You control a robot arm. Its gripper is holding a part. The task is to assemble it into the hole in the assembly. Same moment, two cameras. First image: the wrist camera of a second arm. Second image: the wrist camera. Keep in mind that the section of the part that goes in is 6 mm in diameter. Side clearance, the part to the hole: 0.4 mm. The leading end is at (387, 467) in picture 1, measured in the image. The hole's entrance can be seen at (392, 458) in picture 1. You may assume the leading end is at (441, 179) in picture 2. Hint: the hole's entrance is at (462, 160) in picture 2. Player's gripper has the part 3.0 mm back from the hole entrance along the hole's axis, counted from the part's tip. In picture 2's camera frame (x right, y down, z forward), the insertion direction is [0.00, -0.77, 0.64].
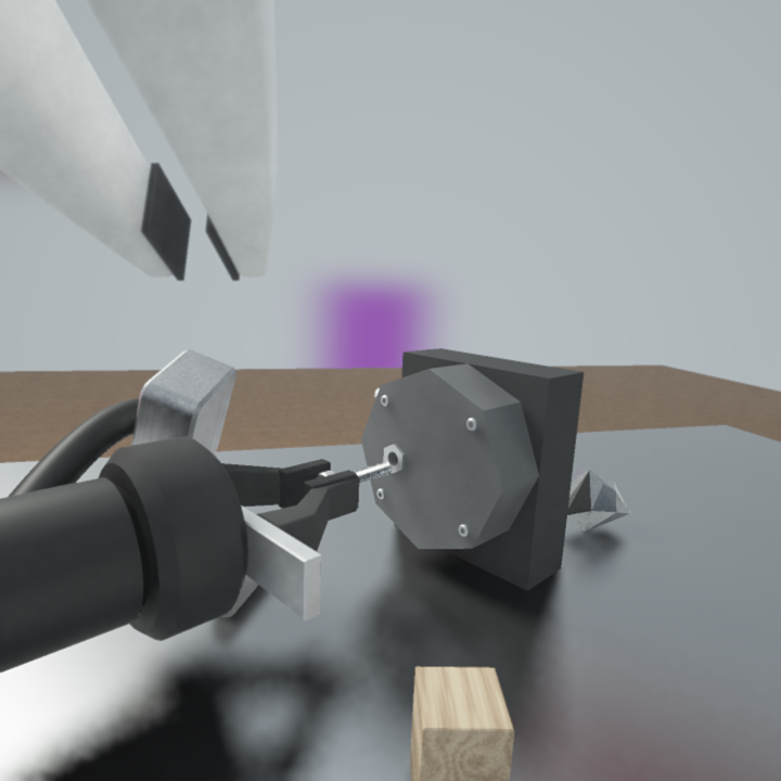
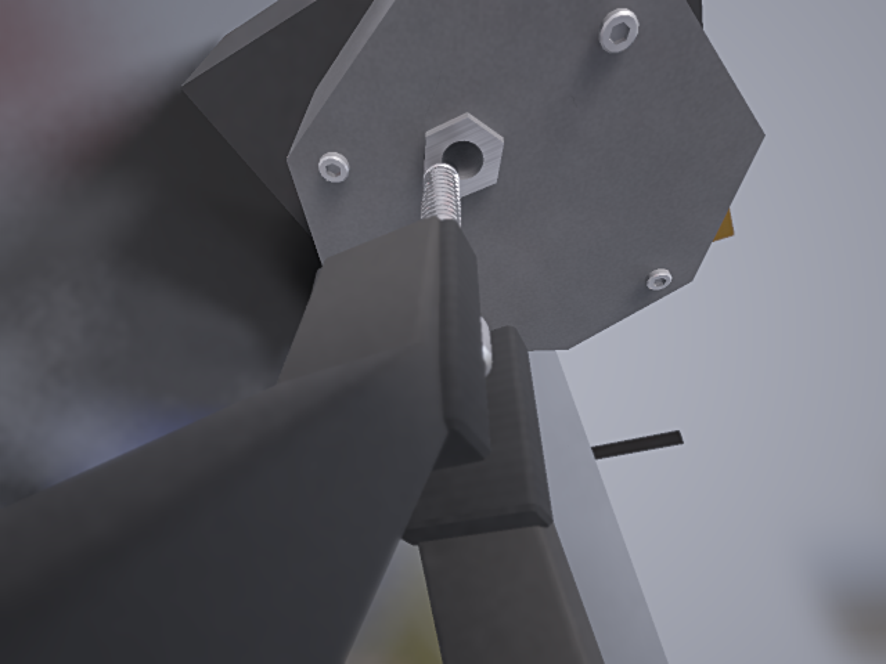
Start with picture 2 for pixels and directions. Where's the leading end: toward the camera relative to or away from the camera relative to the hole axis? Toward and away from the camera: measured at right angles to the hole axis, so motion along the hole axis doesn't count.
Away
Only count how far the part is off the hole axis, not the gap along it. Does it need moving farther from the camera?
No.
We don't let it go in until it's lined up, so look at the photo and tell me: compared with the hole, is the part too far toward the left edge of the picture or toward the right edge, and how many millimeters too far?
Toward the left edge, 3.6 mm
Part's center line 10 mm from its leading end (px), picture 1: (371, 472)
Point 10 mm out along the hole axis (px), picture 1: (377, 463)
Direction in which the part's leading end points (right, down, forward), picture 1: [0.71, -0.11, 0.69]
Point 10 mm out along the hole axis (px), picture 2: (464, 196)
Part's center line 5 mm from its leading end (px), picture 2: (441, 197)
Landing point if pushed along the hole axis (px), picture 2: (441, 169)
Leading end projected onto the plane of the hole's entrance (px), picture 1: (392, 466)
